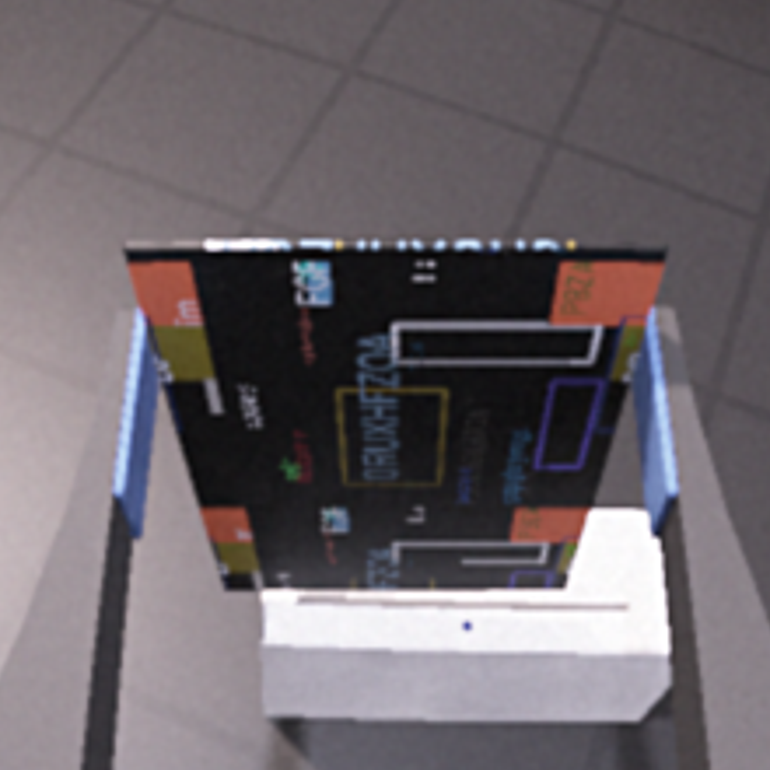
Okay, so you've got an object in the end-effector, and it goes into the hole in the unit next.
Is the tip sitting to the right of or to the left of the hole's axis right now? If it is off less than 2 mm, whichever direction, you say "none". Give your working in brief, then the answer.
Tip at (395, 590), hole at (466, 605)
Gap along the axis ≈ 3.7 mm
Pushed straight in, it lands at (393, 599)
Its miss has a component of 71.5 px left
Scale that way ≈ 6.24 px/mm
Offset = 71.5 / 6.24 = 11.5 mm
=> Left
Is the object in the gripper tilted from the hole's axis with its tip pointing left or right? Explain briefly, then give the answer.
Tip at (395, 590)
50 mm back along its center line: (395, 430)
If it were straight, that would be at (430, 432)
The difference has a component of 34.3 px left
At about 8.21 px/mm, that's 34.3 / 8.21 = 4.2 mm
Its back end leans asin(4.2 / 50) = 5° that way, so its tip points right
=> Right
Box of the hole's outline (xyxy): [297, 593, 629, 613]
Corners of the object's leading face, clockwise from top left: (233, 586), (557, 586), (557, 592), (233, 592)
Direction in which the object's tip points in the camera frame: [0.00, 0.54, 0.84]
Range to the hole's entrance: 20.0 cm
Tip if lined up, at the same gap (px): (469, 596)
